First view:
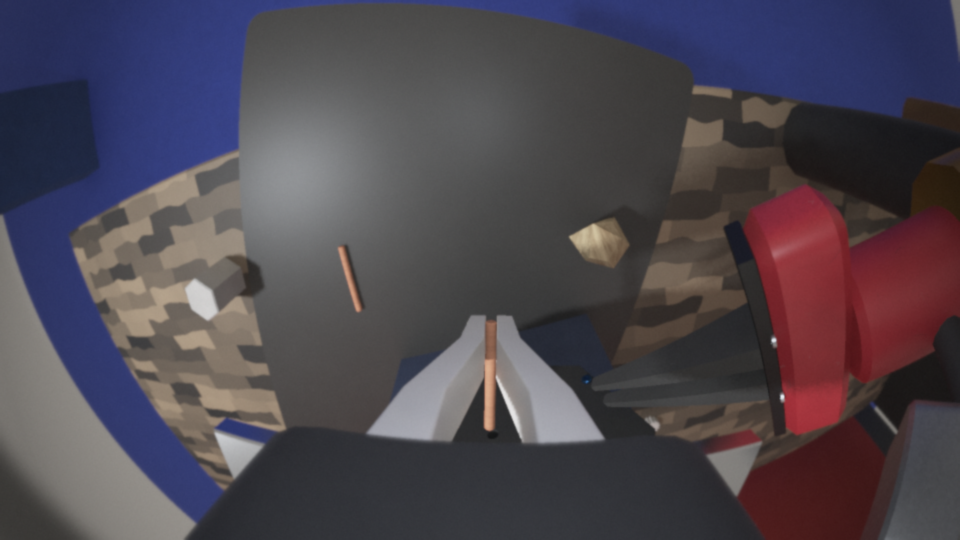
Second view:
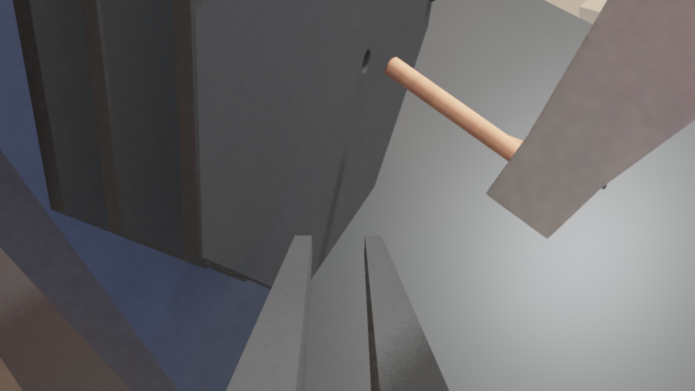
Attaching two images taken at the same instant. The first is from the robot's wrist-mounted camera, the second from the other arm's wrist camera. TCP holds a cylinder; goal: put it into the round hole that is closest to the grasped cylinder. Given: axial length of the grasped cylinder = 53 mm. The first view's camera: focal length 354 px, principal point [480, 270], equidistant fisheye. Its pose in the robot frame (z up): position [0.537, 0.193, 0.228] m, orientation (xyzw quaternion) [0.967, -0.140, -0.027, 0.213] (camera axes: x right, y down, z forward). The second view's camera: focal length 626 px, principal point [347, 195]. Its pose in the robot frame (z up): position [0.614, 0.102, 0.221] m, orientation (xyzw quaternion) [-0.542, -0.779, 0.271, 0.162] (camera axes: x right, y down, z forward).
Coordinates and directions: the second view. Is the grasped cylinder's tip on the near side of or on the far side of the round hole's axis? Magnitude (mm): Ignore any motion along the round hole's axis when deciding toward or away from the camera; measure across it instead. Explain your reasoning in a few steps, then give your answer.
The second view: tip at [389, 64], round hole at [366, 61]
The first view: tip at [489, 428], round hole at [493, 434]
Let g be the gap along the axis, d the offset away from the second view's camera, and s the offset downward in the second view
s ≈ -0.5 mm
In the second view it looks 5.6 mm out along the axis: 0.96 g + 0.27 d = 5.6
In the first view it looks -0.2 mm across the axis (right is positive): -0.51 d + 0.86 s = -0.2
Solving: g = 6.0 mm, d = -0.5 mm
Final answer: near side, 0.5 mm
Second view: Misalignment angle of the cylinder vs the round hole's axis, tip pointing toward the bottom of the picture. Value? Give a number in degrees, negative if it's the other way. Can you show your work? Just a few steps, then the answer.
Tip at [389, 64]
30 mm back along its center line: [492, 137]
If it were straight, that would be at [514, 92]
The difference has a component of 48.2 px toward the bottom of the picture
At about 4.44 px/mm, that's 48.2 / 4.44 = 10.9 mm
Its tail end leans asin(10.9 / 30) = 21° that way, so its tip points toward the top of the picture
Final answer: -21
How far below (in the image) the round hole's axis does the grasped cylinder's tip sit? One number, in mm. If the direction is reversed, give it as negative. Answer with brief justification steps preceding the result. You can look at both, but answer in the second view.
Tip at [389, 64], round hole at [366, 61]
Gap along the axis ≈ 5.9 mm
Pushed straight in, it lands at [366, 59]
Its miss has a component of 2.0 px toward the top of the picture
Scale that way ≈ 4.23 px/mm
Offset = 2.0 / 4.23 = 0.5 mm
Final answer: -0.5
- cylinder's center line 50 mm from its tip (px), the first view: [491, 329]
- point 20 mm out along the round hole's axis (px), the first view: [481, 408]
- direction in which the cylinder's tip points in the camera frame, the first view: [0.00, 0.98, 0.19]
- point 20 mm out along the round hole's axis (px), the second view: [446, 79]
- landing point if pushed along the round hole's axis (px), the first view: [493, 435]
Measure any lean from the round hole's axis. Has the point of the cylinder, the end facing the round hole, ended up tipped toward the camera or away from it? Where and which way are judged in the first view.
Toward the camera
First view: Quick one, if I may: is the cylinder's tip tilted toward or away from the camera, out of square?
Toward
